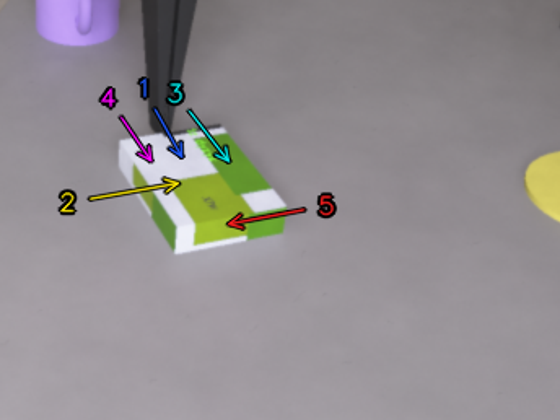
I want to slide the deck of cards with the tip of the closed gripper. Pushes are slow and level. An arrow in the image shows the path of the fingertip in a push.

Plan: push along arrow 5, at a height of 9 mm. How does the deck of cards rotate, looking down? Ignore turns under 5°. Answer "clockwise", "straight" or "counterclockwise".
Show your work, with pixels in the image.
The push goes from (304, 209) to (229, 223).
In the image, it goes mostly left.
The center of mass is at (198, 185).
The push's line passes below the center of mass.
Pushing left, below the center of mass, turns it clockwise.
Answer: clockwise
